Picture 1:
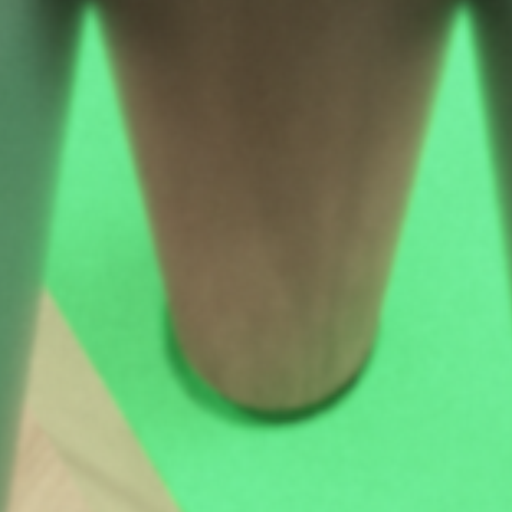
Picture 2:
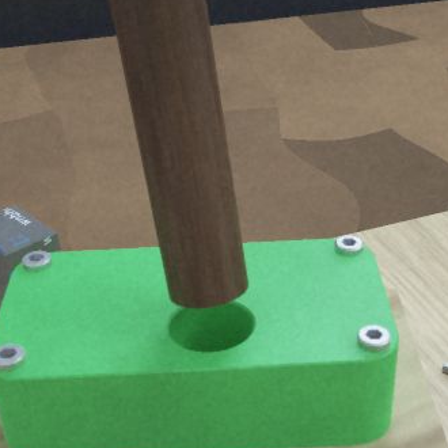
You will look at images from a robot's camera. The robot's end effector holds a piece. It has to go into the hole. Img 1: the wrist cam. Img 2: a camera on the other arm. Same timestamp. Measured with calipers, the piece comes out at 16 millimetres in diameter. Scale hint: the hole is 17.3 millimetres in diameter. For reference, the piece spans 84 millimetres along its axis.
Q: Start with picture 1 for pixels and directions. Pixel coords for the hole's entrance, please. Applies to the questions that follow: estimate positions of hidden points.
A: (268, 316)
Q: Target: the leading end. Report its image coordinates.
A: (275, 302)
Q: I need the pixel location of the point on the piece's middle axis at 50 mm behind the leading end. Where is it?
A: (276, 76)
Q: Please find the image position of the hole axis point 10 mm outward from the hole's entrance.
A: (258, 309)
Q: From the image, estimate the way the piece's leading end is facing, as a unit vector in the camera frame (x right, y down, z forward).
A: [0.01, 0.41, 0.91]
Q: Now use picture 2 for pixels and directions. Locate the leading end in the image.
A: (208, 289)
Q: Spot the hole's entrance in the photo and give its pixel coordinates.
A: (210, 324)
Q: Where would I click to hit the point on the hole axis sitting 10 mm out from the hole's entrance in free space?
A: (207, 283)
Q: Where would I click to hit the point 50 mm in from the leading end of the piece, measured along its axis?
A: (162, 27)
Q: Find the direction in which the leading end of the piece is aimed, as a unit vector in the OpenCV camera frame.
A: [0.13, 0.88, 0.47]
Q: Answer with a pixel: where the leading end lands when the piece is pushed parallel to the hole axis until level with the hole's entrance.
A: (211, 320)
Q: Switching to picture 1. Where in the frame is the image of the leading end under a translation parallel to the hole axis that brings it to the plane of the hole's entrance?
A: (282, 307)
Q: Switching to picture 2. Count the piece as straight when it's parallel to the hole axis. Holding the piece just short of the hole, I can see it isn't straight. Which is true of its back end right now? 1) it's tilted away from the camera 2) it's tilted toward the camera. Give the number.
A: 1
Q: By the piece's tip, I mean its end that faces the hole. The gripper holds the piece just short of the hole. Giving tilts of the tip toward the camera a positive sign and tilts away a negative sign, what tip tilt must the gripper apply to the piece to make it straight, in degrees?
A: -9°
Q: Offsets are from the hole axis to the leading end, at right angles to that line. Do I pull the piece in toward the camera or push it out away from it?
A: Pull it in toward the camera, 1.3 mm.
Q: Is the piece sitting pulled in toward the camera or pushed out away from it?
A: Pushed out away from the camera, 1.3 mm.
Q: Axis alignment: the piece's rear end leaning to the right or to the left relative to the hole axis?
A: Left
